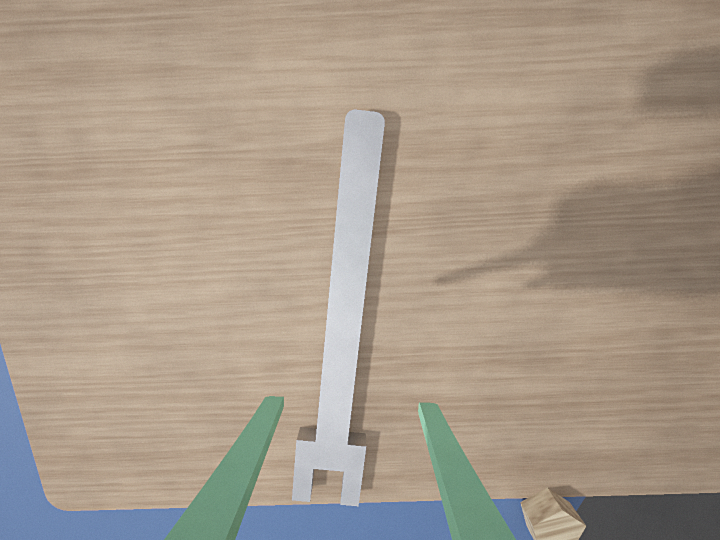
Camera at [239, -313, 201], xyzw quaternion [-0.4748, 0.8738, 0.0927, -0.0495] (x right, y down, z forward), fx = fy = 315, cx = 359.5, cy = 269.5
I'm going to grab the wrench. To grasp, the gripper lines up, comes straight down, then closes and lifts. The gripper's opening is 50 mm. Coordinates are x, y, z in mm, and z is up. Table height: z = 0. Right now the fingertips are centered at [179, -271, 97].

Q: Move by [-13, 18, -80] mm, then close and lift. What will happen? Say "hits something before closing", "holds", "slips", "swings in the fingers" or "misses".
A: misses

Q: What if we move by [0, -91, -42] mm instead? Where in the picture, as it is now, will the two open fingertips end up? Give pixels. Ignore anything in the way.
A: [463, 251] and [569, 256]

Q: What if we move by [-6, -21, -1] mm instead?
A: [340, 381] and [474, 387]

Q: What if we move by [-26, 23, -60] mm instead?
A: [302, 391] and [388, 394]

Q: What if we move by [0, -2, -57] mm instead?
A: [311, 335] and [402, 339]

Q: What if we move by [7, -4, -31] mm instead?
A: [298, 344] and [406, 349]

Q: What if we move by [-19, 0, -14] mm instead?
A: [316, 414] and [434, 419]

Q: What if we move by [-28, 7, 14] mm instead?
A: [305, 497] and [450, 502]

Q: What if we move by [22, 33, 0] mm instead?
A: [176, 400] and [311, 405]
